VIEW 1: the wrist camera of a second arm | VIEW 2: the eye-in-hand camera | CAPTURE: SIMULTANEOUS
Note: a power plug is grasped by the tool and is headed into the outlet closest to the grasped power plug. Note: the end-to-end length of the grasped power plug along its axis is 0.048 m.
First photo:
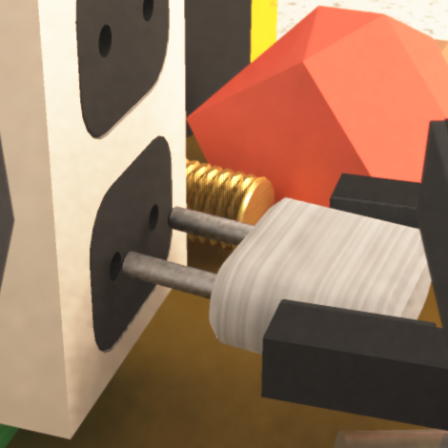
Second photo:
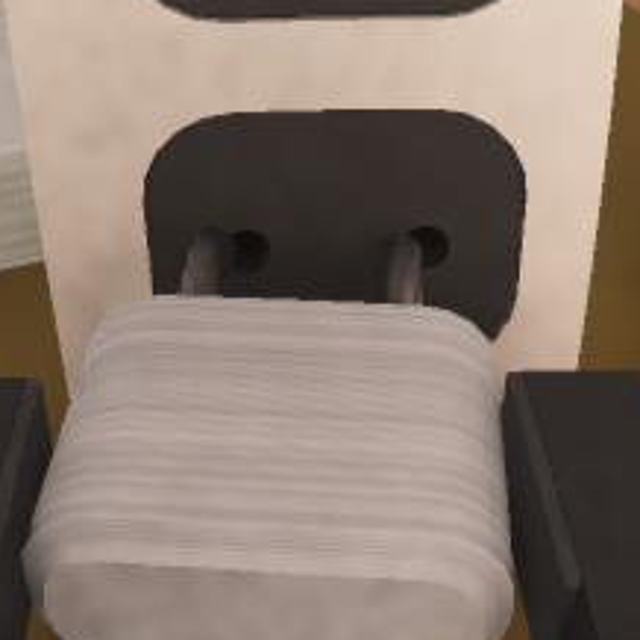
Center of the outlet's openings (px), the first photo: (135, 241)
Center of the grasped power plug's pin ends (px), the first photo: (149, 238)
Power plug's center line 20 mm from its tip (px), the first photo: (253, 266)
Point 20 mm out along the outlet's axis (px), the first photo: (239, 258)
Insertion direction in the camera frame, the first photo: [-0.95, -0.14, 0.28]
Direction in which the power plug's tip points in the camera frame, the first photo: [-0.92, -0.22, 0.33]
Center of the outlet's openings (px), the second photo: (336, 249)
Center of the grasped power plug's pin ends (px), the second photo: (306, 245)
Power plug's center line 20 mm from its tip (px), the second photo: (291, 369)
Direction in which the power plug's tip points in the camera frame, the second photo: [0.10, -0.69, 0.72]
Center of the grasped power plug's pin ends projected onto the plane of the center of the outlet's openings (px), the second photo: (306, 226)
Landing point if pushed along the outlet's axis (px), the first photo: (128, 235)
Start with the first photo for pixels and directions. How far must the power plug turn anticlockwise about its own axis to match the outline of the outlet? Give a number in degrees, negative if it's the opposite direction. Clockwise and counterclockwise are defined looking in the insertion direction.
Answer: 1
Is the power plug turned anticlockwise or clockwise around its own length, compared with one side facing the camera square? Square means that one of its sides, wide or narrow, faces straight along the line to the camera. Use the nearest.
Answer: Anticlockwise
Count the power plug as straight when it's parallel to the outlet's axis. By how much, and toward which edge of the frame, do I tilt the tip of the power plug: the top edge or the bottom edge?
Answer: 5° toward the bottom edge
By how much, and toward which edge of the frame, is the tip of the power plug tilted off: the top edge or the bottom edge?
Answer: 5° toward the top edge
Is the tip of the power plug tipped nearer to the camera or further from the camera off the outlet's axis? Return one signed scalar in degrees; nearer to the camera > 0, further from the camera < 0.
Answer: -2
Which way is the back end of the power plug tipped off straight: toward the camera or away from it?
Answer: The back end is tipped toward the camera.
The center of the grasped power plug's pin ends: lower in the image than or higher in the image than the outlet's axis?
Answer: Higher
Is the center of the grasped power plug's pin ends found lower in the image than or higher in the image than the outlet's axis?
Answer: Higher
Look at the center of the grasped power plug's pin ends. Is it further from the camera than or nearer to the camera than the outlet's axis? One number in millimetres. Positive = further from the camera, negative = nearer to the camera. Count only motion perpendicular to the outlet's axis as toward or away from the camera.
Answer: -4
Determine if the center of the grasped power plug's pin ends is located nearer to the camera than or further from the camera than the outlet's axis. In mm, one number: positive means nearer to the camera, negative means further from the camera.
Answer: 4
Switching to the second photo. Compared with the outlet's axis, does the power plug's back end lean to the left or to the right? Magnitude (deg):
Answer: Left, 5°
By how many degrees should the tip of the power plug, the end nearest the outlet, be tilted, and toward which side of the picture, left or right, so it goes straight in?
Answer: 5° to the left
